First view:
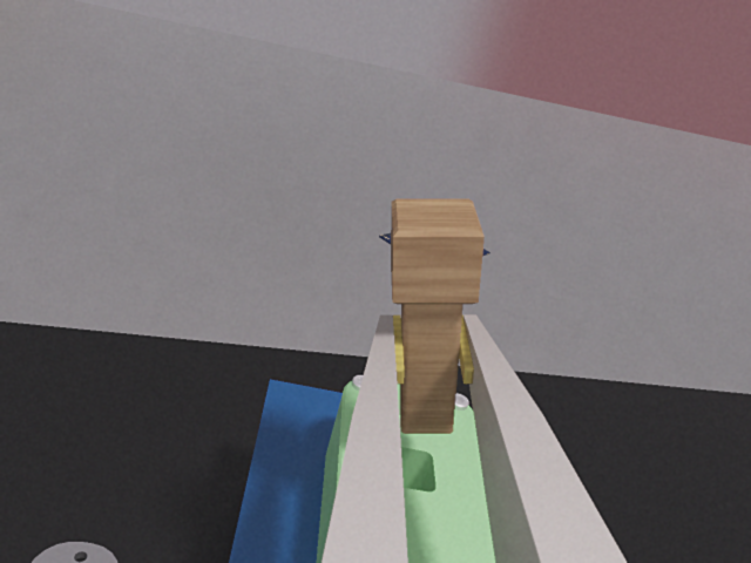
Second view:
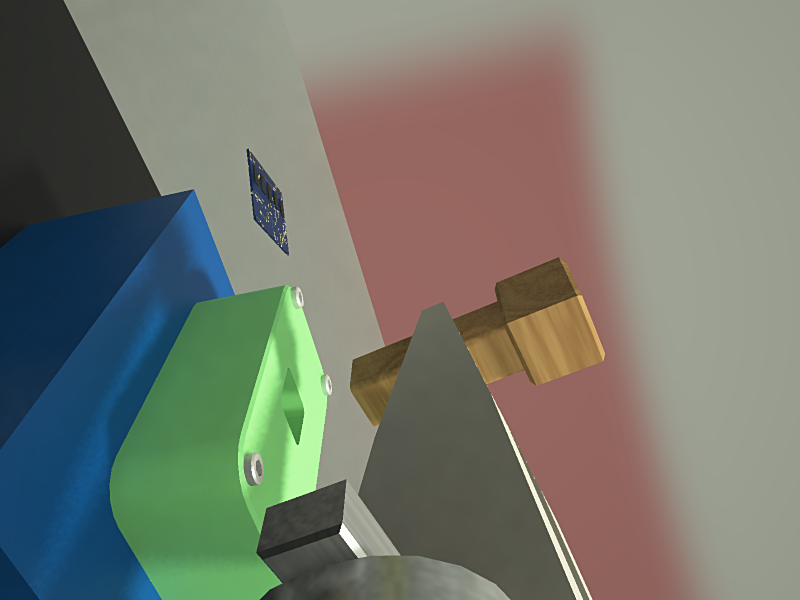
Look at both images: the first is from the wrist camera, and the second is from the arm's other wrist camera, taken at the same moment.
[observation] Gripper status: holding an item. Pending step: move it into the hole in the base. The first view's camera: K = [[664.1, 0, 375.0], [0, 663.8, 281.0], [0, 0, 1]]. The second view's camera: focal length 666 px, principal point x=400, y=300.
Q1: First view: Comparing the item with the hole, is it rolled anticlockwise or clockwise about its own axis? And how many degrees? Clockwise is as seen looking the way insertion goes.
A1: 0°
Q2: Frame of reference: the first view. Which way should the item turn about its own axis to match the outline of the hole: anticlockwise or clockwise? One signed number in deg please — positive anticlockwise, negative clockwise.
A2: 0
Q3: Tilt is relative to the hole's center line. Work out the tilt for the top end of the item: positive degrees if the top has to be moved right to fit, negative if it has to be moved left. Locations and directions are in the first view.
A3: +13°
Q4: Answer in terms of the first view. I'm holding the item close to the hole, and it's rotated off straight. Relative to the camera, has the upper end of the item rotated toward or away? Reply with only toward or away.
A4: toward
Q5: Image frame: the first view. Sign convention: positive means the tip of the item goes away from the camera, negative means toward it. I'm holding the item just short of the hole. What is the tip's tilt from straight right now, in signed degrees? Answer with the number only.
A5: 5
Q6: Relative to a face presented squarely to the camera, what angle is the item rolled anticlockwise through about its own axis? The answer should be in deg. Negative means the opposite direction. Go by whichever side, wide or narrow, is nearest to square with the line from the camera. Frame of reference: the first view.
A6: 6
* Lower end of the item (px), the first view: x=425, y=416
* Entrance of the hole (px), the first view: x=407, y=467
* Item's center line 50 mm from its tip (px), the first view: x=434, y=238
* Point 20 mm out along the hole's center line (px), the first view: x=428, y=410
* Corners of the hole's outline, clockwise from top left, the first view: x=380, y=443, x=432, y=452, x=436, y=493, x=380, y=483
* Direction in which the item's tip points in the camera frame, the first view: [0.00, 0.87, 0.49]
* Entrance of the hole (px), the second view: x=293, y=406
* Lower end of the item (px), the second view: x=363, y=392
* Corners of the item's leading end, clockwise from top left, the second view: x=352, y=357, x=376, y=395, x=375, y=429, x=349, y=389
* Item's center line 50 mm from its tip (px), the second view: x=559, y=315
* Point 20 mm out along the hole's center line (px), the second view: x=372, y=391
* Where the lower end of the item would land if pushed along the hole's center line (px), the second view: x=293, y=405
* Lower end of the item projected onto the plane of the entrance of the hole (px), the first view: x=407, y=466
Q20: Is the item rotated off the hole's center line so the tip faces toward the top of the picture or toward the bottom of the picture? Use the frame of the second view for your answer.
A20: Down
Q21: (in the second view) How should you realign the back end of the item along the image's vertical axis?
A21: Tilt it down
